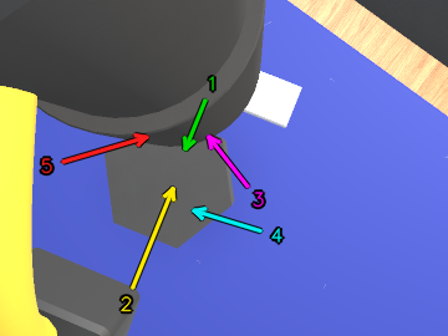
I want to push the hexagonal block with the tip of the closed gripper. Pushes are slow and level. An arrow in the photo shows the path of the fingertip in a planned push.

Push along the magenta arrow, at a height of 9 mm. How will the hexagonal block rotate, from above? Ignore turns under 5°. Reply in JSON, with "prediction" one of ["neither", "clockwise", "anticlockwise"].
{"prediction": "anticlockwise"}
